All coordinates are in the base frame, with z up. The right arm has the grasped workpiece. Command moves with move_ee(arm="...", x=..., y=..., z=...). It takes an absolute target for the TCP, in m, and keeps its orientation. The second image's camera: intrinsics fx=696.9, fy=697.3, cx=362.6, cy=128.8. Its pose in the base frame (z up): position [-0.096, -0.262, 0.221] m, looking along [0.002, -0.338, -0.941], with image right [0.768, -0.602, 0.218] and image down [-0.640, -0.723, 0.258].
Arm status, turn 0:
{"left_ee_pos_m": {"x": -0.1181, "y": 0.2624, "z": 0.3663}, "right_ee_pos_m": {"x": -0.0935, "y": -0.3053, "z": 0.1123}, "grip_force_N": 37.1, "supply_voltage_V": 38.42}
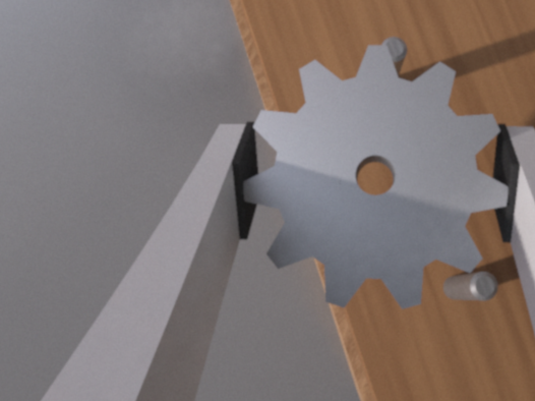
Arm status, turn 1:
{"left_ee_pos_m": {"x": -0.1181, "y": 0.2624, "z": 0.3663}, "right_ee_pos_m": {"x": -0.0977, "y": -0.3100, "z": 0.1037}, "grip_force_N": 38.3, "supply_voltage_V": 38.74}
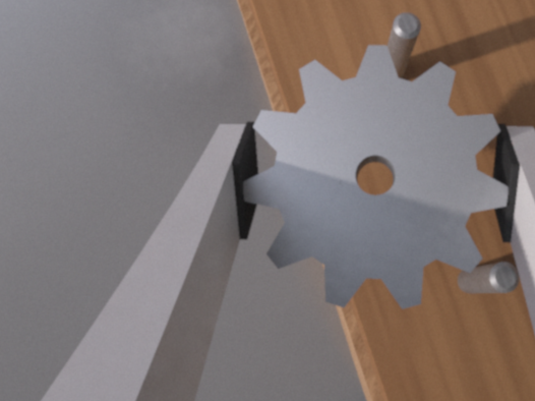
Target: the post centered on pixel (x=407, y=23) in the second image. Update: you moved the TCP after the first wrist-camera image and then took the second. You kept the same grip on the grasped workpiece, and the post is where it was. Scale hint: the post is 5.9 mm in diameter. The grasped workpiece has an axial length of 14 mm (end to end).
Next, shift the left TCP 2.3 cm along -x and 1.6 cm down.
move_ee(arm="left", x=-0.1411, y=0.2624, z=0.3503)
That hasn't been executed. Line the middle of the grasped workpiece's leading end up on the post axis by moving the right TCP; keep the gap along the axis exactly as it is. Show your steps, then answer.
Now at {"x": -0.0977, "y": -0.3100, "z": 0.1037}
Move by {"x": 0.0275, "y": 0.0168, "z": -0.0150}
x: -0.0977 + 0.0275 = -0.0702
y: -0.3100 + 0.0168 = -0.2932
z: 0.1037 - 0.0150 = 0.0887
Answer: move_ee(arm="right", x=-0.0702, y=-0.2932, z=0.0887)
